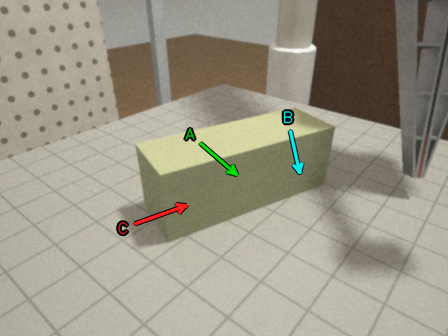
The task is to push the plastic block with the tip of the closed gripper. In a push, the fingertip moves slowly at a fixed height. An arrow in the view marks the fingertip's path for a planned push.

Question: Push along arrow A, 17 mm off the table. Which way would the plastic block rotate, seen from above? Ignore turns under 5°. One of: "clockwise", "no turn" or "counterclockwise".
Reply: no turn
